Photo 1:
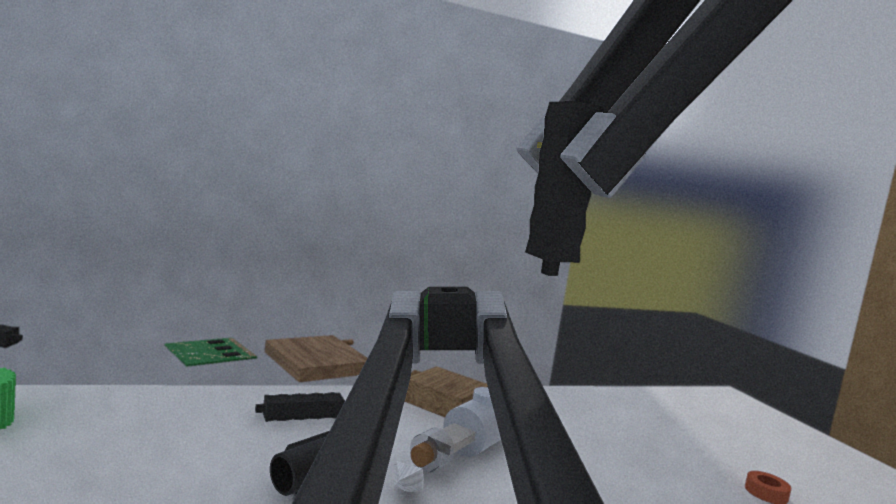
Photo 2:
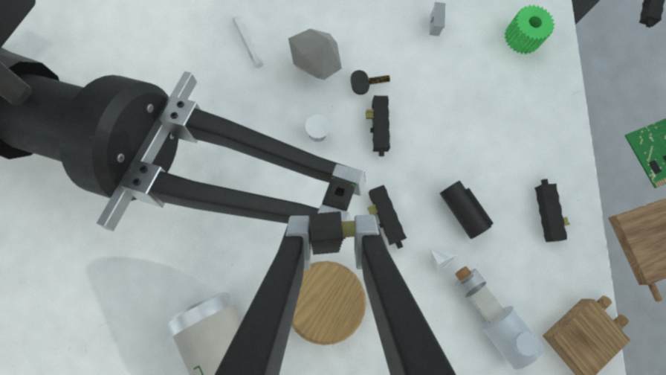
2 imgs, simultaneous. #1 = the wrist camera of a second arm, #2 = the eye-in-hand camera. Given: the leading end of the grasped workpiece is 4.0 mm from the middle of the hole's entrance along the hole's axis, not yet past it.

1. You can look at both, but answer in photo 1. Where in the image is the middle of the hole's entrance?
(449, 289)
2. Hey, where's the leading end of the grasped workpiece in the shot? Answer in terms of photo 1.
(549, 274)
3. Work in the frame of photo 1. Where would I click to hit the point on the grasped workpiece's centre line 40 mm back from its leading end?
(571, 135)
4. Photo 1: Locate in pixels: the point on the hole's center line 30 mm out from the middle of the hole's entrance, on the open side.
(449, 185)
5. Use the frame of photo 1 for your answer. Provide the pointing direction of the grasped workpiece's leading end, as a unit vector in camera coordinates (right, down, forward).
[-0.12, 0.98, 0.17]
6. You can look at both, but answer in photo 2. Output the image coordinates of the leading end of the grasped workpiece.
(325, 243)
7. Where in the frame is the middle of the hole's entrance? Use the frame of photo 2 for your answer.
(339, 191)
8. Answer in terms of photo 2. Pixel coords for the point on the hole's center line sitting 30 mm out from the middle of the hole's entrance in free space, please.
(344, 167)
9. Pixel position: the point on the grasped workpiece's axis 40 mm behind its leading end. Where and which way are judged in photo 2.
(326, 229)
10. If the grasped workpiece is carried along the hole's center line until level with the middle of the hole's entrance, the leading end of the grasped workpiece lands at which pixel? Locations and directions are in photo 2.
(324, 245)
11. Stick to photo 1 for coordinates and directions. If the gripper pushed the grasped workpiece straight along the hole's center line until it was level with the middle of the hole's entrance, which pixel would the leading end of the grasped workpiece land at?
(548, 287)
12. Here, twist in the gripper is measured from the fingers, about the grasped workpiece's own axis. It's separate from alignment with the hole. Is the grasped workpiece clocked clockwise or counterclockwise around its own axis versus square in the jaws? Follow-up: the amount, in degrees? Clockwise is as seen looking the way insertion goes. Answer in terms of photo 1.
Hard to tell from this view: probably between 7° clockwise and 23° counterclockwise. I'd look again from closer, or from another side.
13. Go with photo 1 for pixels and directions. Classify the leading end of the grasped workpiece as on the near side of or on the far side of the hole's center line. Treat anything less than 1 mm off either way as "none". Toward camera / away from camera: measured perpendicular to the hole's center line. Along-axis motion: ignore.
Far side
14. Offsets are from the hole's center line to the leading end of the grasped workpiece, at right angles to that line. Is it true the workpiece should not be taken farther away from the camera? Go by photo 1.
Yes
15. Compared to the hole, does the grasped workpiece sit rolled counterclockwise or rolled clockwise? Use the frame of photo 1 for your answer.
Counterclockwise
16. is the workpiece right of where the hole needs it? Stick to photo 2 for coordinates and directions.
no
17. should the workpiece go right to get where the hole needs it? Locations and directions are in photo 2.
yes
